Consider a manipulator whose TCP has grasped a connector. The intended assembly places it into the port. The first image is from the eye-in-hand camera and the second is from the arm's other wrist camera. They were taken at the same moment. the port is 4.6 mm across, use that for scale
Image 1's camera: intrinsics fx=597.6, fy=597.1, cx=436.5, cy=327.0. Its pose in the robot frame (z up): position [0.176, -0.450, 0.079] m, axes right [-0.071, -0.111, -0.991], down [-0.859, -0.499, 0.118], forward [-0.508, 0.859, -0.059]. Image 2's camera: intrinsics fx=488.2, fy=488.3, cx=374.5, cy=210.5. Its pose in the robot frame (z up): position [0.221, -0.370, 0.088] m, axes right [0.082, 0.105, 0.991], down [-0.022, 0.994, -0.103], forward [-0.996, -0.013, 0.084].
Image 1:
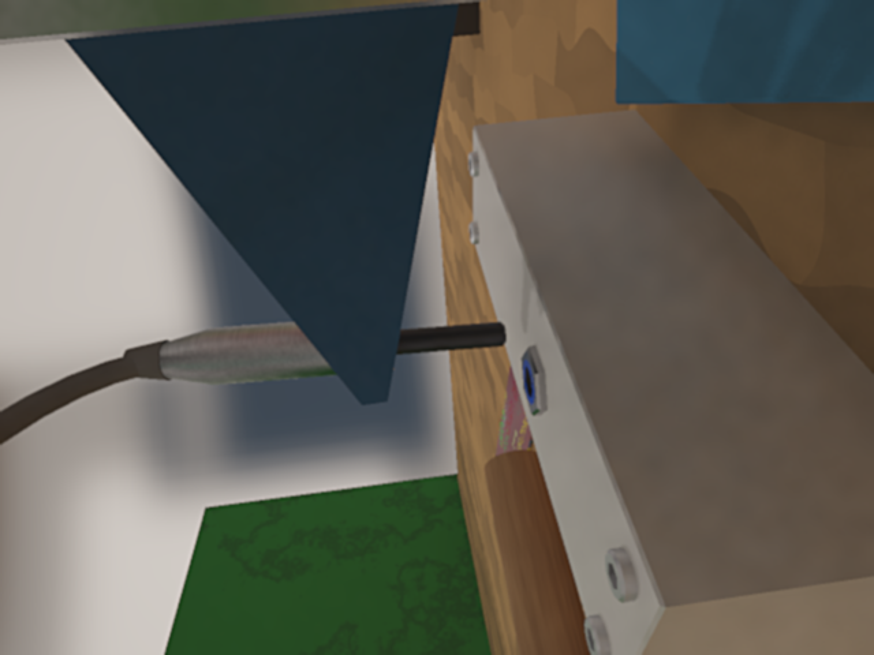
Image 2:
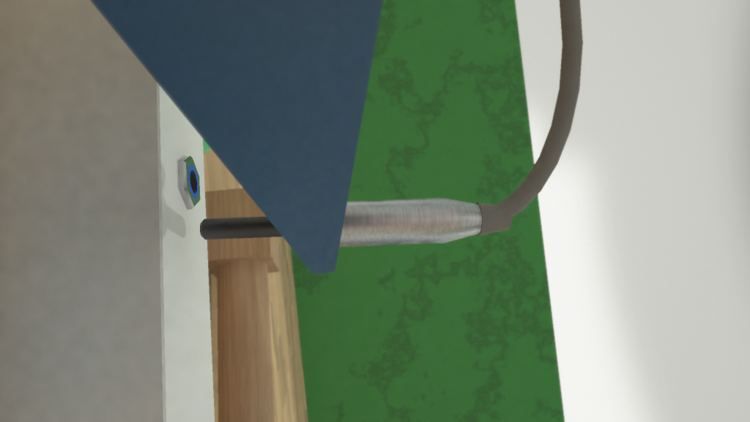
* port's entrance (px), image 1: (528, 382)
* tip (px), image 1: (505, 333)
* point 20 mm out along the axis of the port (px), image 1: (392, 399)
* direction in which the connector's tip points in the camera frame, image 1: [1.00, -0.08, 0.00]
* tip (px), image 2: (201, 229)
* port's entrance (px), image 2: (193, 181)
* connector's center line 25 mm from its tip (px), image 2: (334, 224)
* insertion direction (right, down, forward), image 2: [-0.99, 0.10, -0.08]
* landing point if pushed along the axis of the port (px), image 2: (193, 230)
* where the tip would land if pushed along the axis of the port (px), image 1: (514, 332)

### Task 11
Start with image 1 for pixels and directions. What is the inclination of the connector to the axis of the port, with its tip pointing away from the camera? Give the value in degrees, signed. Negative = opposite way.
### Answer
-3

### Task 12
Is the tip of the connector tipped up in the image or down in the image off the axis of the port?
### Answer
down

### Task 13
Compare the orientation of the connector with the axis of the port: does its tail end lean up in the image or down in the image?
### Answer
up

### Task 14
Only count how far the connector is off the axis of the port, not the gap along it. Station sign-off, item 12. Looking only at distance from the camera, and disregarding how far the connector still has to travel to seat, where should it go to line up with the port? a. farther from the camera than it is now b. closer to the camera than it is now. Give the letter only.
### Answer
b

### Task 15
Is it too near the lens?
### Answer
No

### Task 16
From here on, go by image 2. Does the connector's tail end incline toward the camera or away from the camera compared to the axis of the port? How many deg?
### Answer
1 degree toward
